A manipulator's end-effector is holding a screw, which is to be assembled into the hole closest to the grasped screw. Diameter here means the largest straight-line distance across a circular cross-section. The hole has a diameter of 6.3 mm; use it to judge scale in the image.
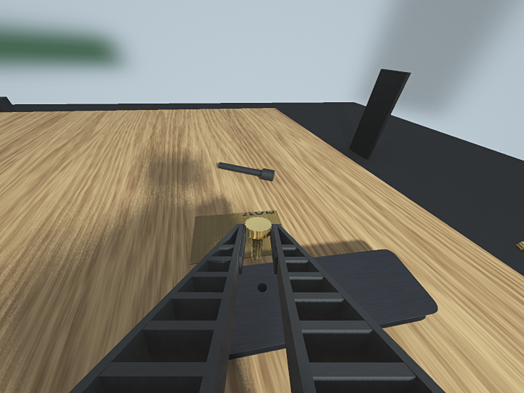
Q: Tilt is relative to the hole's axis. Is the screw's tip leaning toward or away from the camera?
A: It's leaning toward the camera.

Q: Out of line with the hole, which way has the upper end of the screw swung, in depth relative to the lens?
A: Away from the lens

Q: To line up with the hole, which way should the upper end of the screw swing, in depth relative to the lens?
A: Toward the lens

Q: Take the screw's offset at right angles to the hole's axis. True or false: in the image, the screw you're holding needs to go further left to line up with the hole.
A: False

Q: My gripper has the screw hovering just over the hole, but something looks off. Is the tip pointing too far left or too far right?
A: Too far right.

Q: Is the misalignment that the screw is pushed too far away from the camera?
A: Yes

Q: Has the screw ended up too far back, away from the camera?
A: Yes

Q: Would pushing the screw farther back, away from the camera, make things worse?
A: Yes
